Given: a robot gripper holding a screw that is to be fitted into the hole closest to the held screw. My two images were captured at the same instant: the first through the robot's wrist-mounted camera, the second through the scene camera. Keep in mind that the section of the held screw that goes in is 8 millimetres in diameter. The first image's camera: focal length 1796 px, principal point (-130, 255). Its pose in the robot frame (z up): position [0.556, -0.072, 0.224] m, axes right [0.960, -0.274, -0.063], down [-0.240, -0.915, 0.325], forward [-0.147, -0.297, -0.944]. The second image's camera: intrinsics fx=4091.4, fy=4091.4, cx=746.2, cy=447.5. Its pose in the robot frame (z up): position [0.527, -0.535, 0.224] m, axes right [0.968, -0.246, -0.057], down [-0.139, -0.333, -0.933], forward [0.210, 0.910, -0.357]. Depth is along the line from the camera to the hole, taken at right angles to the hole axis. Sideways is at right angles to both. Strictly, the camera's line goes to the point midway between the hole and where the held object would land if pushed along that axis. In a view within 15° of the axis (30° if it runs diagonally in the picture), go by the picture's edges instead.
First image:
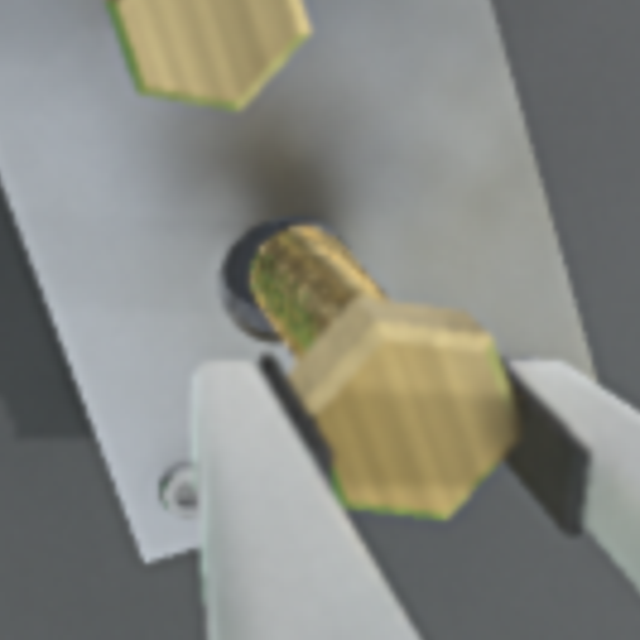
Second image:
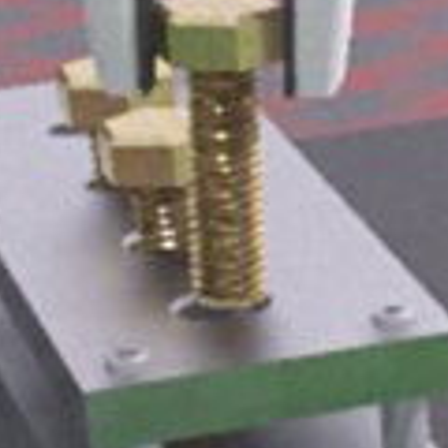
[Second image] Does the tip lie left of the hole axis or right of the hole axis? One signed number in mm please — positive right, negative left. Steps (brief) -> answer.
Tip at (229, 297), hole at (221, 304)
Gap along the axis ≈ 0.4 mm
Pushed straight in, it lands at (230, 301)
Its miss has a component of 9.0 px right
Scale that way ≈ 9.58 px/mm
Offset = 9.0 / 9.58 = 0.9 mm
Answer: 0.9
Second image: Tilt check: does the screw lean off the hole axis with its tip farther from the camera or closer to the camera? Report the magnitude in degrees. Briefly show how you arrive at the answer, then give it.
If it were straight, the screw would be seen about 72° from end-on
It's seen about 73° from end-on
Its tail end leans 73 - 72 = 1° farther from the camera, so its tip points closer to the camera
Answer: closer, 1°
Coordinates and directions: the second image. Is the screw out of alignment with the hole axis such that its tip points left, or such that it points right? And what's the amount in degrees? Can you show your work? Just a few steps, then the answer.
Tip at (229, 297)
30 mm back along its center line: (219, 18)
If it were straight, that would be at (199, 21)
The difference has a component of 20.1 px right
At about 9.81 px/mm, that's 20.1 / 9.81 = 2.0 mm
Its tail end leans asin(2.0 / 30) = 4° that way, so its tip points left
Answer: left, 4°
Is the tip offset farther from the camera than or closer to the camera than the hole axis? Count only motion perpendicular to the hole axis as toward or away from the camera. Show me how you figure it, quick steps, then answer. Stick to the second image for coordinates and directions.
The second image: tip at (229, 297), hole at (221, 304)
The first image: tip at (299, 272), hole at (287, 281)
Let g be the gap along the axis, d the offset away from the second image's camera, and s the offset to the right in the second image
s ≈ 0.9 mm
In the second image it looks 0.6 mm out along the axis: 0.95 g + 0.31 d = 0.6
In the first image it looks -0.3 mm out along the axis: 0.37 g - 0.89 d + 0.26 s = -0.3
Solving: g = 0.4 mm, d = 0.8 mm
Answer: farther
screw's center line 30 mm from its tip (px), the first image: (408, 417)
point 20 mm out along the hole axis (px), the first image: (332, 380)
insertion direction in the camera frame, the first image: [0.06, -0.33, 0.94]
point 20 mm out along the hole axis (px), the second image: (201, 121)
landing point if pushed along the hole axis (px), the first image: (298, 271)
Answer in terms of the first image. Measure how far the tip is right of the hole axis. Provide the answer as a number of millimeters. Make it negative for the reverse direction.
1.1
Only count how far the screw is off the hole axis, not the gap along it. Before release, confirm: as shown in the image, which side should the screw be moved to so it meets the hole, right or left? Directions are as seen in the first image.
Left
